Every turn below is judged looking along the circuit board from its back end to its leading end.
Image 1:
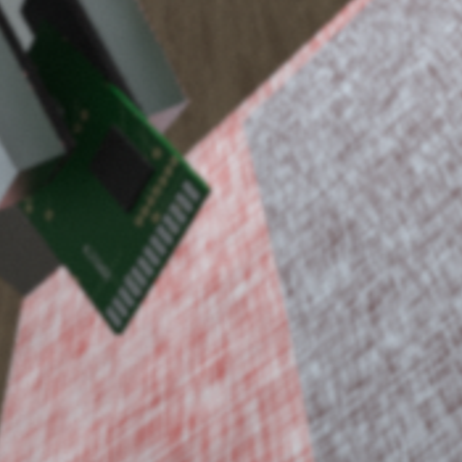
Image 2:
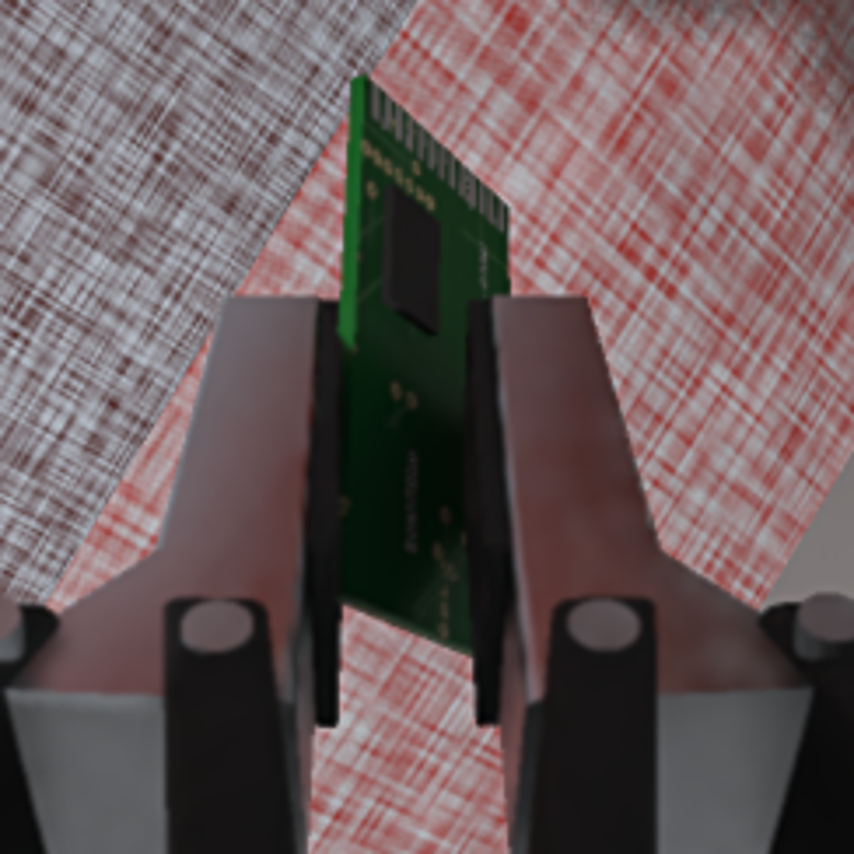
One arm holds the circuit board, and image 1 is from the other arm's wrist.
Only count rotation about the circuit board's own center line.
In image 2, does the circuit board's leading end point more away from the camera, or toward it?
Away
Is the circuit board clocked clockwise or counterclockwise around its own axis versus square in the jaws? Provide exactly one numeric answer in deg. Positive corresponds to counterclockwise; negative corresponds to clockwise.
+32
